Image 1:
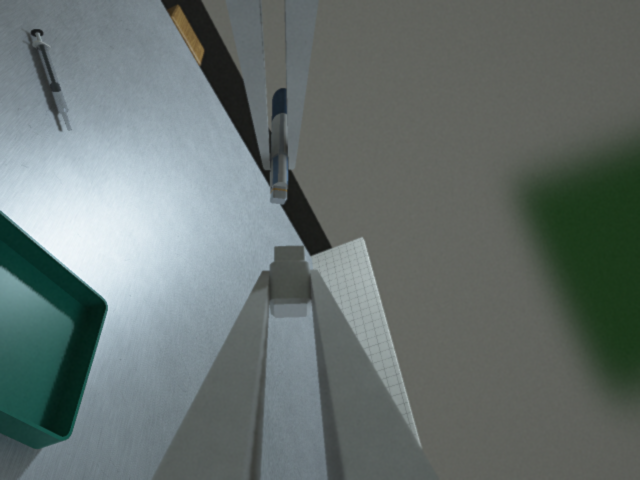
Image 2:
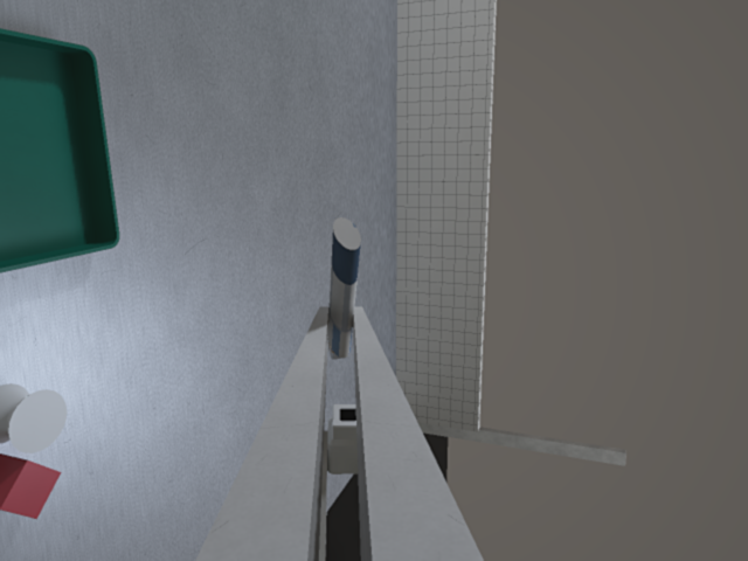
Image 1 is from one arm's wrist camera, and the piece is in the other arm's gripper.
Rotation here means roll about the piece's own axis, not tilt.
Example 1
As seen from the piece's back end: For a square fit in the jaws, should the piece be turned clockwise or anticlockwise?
Clockwise
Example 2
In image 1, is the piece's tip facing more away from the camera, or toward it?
Toward
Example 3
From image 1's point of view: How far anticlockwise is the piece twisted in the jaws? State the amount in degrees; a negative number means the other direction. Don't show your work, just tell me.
-15
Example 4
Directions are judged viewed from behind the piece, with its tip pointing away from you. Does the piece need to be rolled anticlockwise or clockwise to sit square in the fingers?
Clockwise
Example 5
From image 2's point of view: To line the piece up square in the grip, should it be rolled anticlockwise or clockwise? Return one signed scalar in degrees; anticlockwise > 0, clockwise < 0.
-15
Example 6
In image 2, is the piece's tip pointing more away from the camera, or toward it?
Away
